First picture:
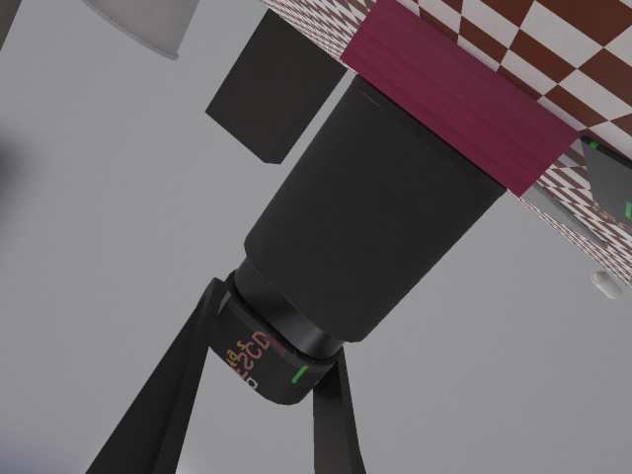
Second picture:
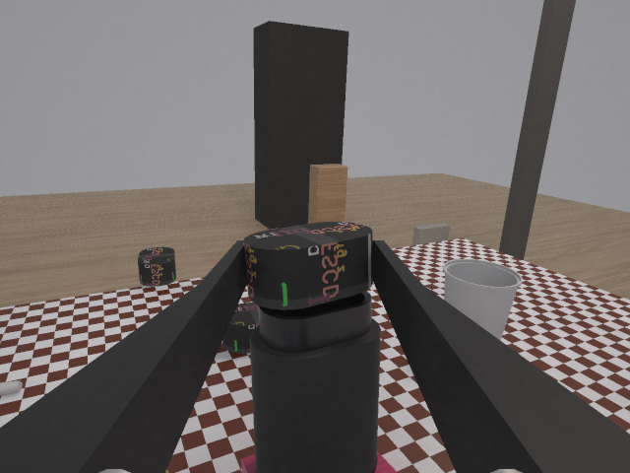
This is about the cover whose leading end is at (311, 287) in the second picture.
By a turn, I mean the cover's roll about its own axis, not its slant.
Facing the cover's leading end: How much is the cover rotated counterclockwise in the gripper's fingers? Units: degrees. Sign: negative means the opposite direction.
-29
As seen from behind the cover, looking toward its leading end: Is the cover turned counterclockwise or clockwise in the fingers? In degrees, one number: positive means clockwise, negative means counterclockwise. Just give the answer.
-29
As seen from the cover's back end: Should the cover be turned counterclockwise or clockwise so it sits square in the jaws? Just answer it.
clockwise
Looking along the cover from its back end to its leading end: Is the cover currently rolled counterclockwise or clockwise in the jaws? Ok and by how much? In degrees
29 degrees counterclockwise
